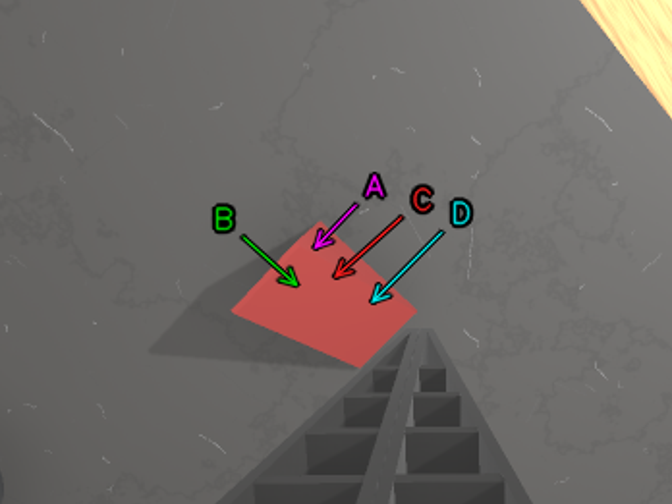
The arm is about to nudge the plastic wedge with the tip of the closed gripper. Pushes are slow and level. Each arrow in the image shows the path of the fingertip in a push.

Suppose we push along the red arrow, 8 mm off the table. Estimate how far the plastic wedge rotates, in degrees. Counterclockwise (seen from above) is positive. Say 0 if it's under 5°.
0
